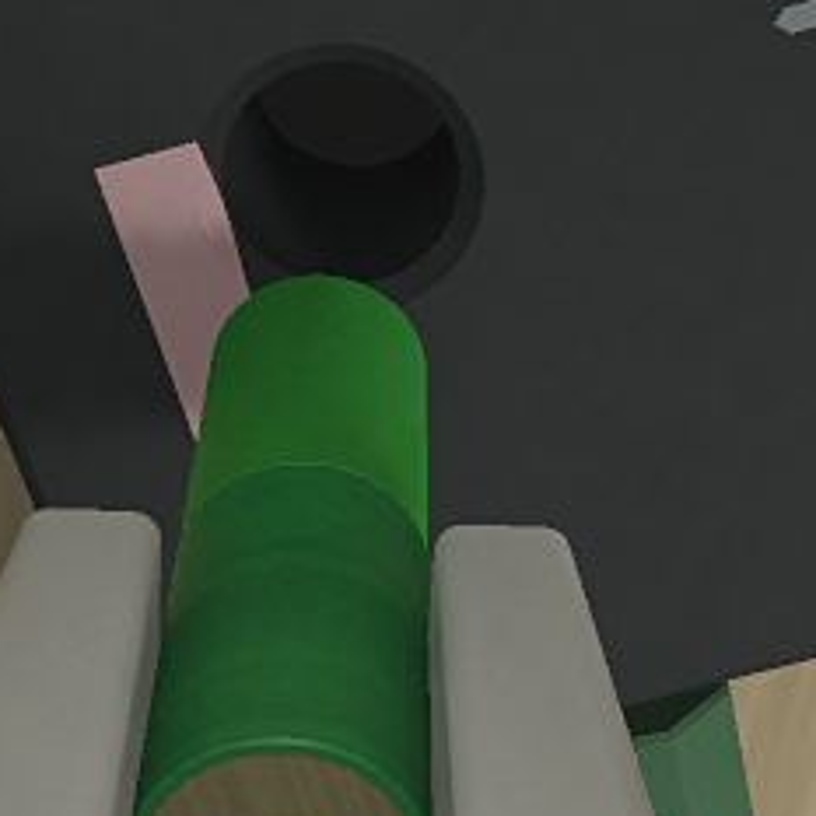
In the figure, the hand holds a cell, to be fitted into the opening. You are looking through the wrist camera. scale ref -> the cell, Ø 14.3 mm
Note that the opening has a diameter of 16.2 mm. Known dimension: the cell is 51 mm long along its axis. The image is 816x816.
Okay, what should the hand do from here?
Tilt the cell's back end 3° to the near side, pivoting on its tip. Shift the cell 11.2 mm to the near side. Then slide it straight in.

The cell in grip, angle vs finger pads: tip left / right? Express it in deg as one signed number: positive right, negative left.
1
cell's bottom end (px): [318, 369]
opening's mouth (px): [339, 183]
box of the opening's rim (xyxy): [219, 68, 459, 294]
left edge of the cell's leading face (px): [212, 356]
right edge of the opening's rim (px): [458, 201]
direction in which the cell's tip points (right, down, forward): [-0.04, -0.44, 0.90]
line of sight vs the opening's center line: 20°
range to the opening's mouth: 14.9 cm
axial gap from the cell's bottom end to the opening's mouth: 5.7 mm
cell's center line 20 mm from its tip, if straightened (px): [299, 511]
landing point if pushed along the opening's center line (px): [323, 335]
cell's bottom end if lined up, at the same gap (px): [335, 213]
